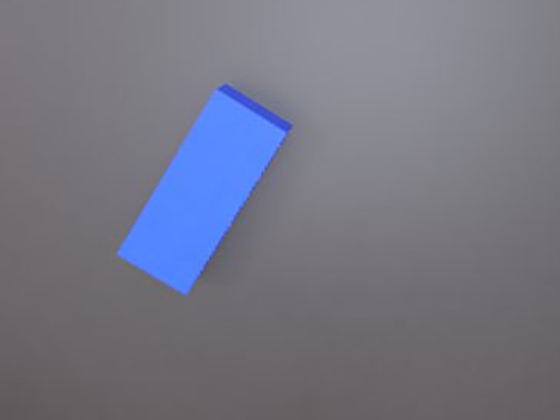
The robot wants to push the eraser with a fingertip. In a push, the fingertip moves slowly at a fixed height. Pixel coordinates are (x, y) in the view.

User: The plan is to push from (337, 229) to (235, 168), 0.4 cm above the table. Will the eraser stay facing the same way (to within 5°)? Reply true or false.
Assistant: false
